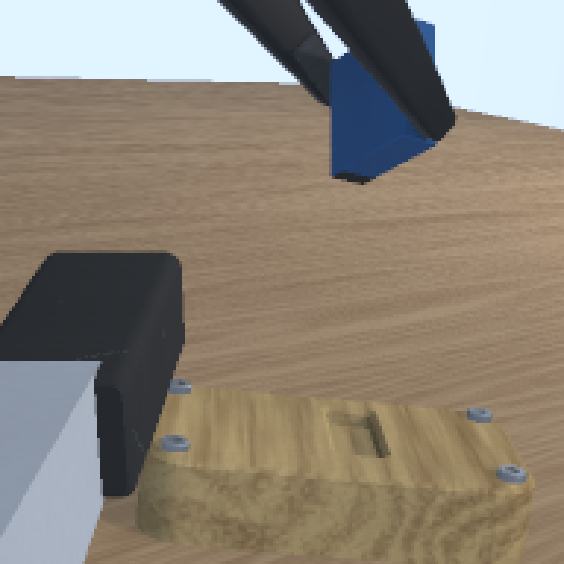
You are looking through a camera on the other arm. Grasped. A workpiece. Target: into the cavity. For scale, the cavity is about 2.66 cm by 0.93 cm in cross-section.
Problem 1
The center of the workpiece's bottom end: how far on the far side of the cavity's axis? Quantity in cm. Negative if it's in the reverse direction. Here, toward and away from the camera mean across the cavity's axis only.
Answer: +0.09

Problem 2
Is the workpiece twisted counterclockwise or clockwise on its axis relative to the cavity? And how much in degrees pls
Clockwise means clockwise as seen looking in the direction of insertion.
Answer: counterclockwise, 25°

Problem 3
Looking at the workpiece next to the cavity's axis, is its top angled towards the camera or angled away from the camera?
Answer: away

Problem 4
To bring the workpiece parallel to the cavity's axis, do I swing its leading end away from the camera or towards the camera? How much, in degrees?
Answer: away, 30°

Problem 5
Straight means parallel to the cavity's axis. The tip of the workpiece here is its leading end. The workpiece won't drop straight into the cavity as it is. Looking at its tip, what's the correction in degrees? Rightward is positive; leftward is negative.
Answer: -8°

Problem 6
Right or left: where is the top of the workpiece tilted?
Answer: left

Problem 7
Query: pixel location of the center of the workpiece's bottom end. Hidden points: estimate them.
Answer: [382, 161]

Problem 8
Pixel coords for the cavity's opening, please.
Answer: [354, 430]

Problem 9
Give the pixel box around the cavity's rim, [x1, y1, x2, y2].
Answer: [326, 406, 385, 456]

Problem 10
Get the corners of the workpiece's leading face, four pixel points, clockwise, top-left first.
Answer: [328, 177], [402, 135], [439, 144], [363, 185]

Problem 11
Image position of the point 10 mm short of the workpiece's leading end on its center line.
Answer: [381, 112]

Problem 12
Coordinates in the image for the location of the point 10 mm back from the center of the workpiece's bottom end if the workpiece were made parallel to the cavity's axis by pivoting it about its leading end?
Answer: [389, 109]

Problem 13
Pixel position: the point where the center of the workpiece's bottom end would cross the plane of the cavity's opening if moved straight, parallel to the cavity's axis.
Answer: [345, 427]
